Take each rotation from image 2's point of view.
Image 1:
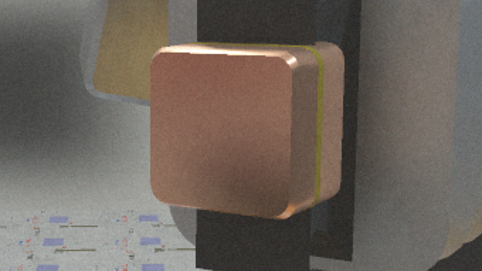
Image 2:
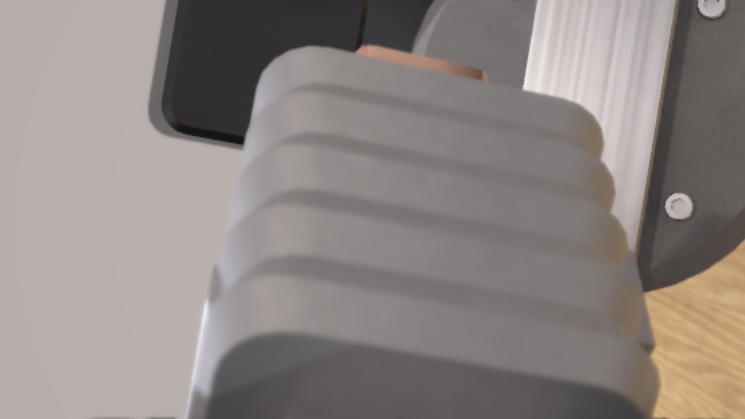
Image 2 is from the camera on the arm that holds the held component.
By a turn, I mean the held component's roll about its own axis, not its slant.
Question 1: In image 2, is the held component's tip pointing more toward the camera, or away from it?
Away
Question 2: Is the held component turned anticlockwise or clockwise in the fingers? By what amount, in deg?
Clockwise, 14°
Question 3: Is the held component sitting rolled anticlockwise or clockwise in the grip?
Clockwise
